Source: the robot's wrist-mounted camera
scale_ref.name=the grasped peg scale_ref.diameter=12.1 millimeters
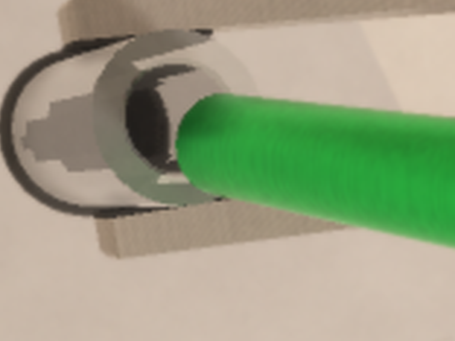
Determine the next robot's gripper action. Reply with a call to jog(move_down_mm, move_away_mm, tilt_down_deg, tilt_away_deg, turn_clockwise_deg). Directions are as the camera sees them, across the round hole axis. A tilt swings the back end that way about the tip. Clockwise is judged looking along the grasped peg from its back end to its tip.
jog(-3.7, -3.6, -8, -5, 0)
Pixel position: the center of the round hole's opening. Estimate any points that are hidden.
(181, 118)
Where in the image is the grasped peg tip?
(222, 144)
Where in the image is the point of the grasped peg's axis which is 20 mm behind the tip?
(317, 160)
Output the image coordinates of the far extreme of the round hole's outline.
(232, 112)
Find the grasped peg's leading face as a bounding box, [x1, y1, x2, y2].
[175, 93, 267, 195]
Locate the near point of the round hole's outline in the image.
(127, 124)
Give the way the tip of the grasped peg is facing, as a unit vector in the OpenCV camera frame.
[-0.69, -0.14, 0.71]
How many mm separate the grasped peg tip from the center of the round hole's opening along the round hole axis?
2.3 mm
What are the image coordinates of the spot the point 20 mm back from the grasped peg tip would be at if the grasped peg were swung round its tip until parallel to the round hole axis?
(299, 136)
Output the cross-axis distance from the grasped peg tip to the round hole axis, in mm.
5.1
